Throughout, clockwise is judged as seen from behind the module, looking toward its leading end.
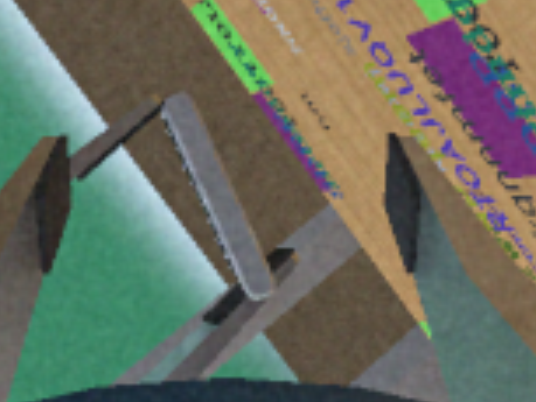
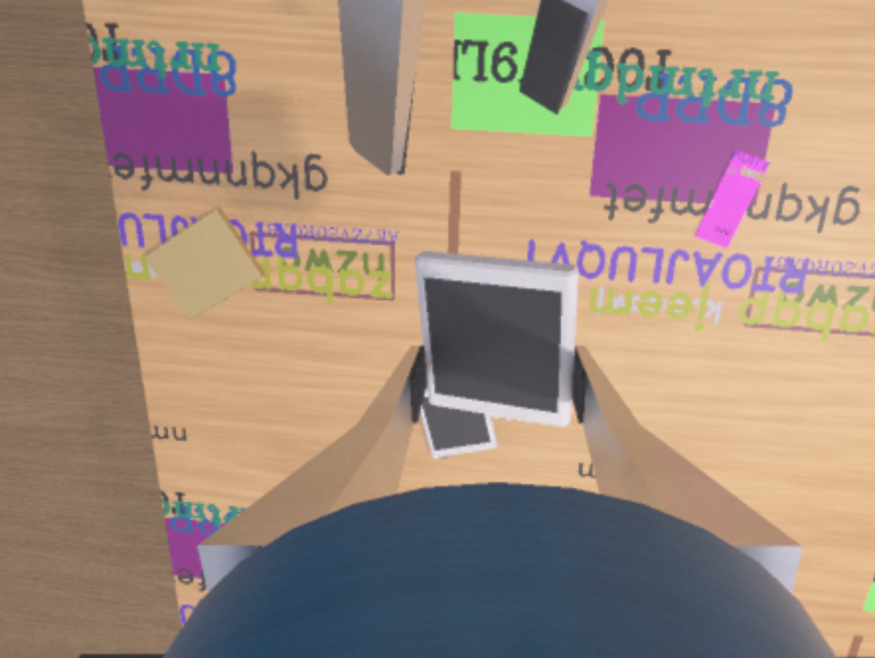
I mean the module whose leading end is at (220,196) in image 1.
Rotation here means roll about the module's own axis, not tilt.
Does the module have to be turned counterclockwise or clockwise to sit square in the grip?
Clockwise
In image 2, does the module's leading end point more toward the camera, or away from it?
Toward
